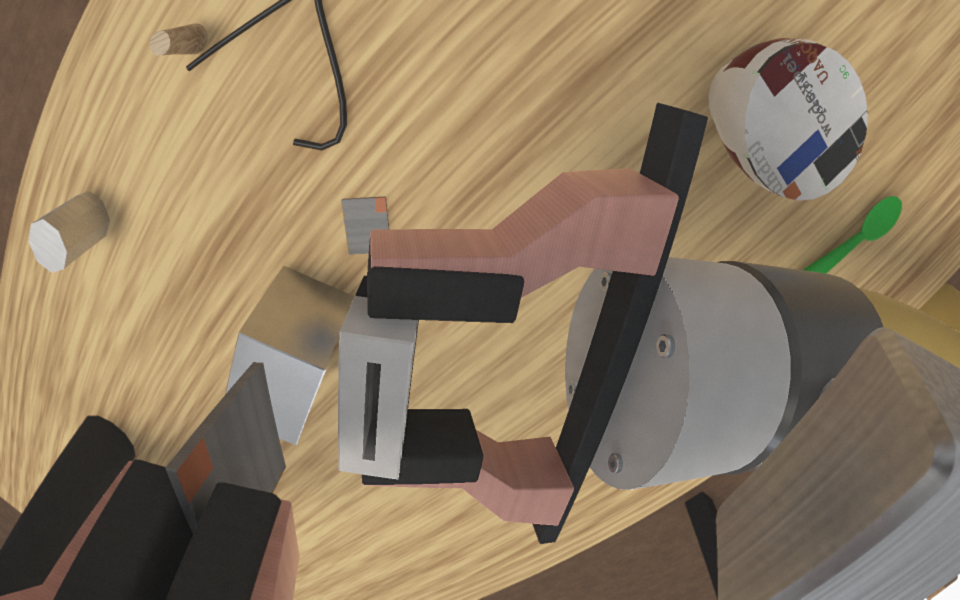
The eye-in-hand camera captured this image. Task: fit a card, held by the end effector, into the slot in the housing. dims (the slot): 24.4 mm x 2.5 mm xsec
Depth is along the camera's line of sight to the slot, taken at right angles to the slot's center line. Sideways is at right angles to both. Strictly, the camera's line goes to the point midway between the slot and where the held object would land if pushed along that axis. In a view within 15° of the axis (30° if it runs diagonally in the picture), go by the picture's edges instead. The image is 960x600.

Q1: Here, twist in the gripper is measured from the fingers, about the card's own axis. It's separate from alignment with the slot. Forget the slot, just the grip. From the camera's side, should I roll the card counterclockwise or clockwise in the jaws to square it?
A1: clockwise
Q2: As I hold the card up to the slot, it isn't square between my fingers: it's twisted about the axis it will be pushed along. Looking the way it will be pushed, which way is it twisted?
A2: Counterclockwise
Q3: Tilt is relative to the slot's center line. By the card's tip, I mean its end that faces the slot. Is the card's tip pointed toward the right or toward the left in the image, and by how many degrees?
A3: Toward the right, 5°
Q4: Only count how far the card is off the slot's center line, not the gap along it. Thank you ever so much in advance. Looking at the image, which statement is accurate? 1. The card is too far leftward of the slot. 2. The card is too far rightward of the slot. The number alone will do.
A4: 1
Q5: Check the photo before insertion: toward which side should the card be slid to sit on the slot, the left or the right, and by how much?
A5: The right, 18.0 mm
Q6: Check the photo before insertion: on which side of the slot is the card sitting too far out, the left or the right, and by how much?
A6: The left, 18.0 mm
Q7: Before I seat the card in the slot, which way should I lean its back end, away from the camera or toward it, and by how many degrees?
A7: Away from the camera, by 6 degrees.
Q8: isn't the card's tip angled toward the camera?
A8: no
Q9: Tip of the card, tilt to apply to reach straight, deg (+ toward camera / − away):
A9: 6°
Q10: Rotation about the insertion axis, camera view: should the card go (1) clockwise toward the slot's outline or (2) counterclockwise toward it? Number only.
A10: 1
